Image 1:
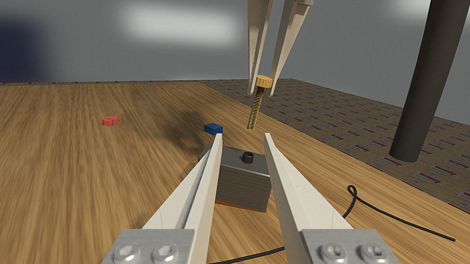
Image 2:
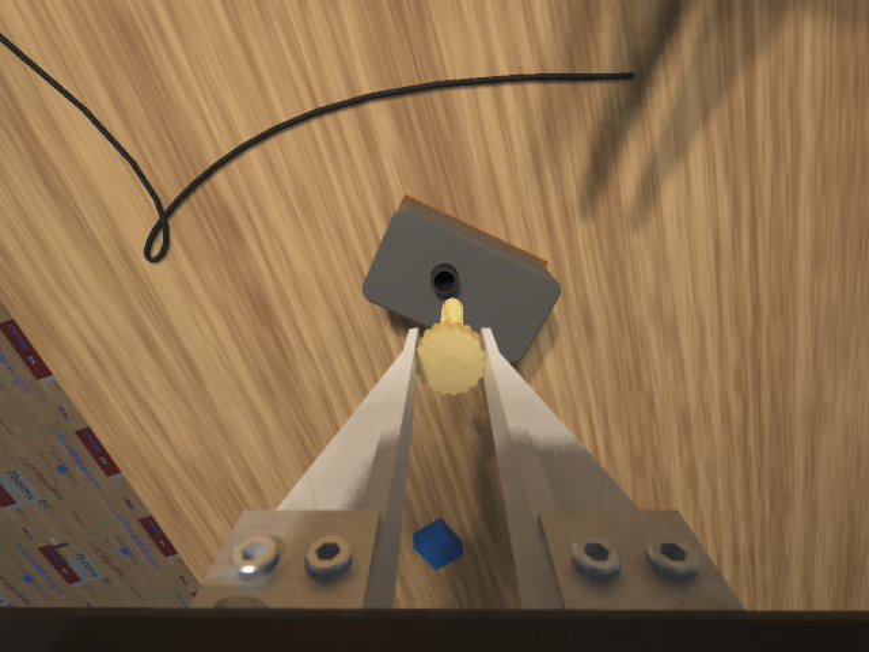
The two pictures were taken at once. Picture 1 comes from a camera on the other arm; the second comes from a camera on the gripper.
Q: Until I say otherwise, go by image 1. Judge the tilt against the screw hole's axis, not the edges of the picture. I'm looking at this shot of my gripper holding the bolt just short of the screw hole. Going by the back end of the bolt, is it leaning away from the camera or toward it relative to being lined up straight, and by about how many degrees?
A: Toward the camera, 2°
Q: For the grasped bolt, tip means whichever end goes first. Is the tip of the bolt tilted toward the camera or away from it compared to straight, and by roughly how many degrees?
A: Away from the camera, 2°
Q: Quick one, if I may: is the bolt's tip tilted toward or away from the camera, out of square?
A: Away
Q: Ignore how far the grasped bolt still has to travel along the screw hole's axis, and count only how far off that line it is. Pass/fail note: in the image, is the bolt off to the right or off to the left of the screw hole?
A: Off to the left
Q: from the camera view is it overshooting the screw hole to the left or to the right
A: to the left
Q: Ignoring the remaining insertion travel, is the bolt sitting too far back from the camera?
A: Yes.
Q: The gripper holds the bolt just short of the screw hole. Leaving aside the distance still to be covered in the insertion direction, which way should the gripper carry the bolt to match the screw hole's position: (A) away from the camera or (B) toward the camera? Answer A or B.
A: B
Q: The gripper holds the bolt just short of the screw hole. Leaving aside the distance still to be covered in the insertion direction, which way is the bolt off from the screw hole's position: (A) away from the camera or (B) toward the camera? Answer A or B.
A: A
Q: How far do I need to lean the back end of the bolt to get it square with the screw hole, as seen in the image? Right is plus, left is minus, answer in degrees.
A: -3°
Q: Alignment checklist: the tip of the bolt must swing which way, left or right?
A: right
